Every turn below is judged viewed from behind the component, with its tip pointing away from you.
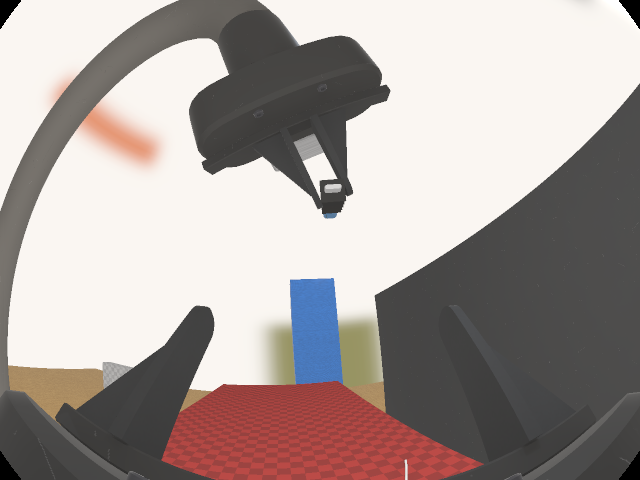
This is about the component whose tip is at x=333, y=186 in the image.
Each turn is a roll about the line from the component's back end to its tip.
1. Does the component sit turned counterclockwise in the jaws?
yes
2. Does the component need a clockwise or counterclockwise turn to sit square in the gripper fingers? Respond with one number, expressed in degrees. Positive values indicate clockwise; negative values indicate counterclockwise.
19
